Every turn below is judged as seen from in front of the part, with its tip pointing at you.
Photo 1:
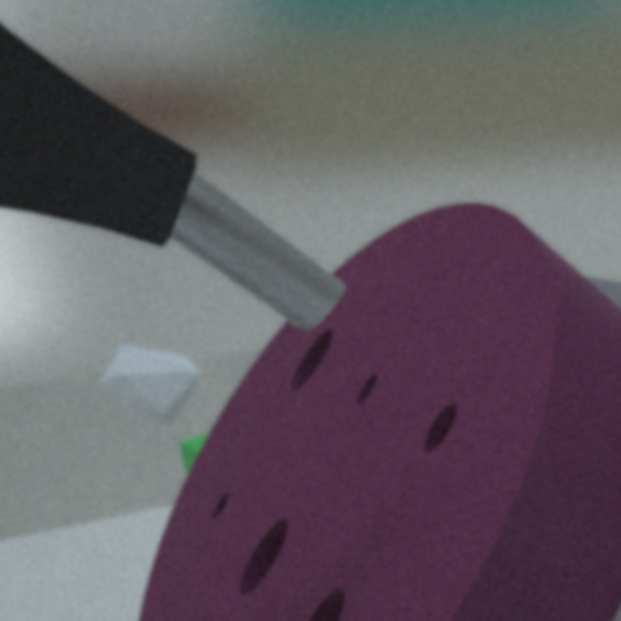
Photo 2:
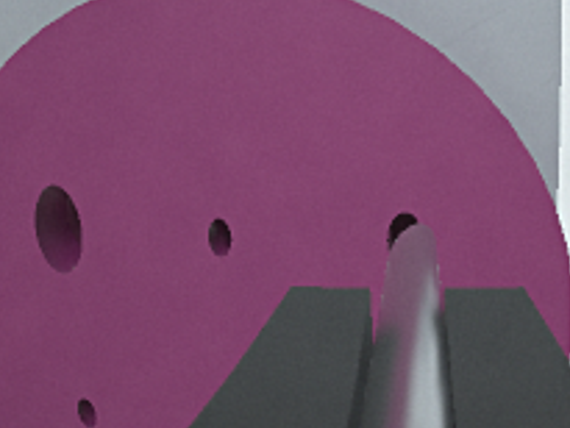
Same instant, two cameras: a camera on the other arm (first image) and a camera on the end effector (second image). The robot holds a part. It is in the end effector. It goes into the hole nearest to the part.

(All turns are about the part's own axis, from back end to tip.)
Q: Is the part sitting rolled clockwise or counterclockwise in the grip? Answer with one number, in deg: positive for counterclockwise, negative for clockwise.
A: +21
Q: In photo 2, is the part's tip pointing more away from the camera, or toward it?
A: away
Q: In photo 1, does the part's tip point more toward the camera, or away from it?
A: away
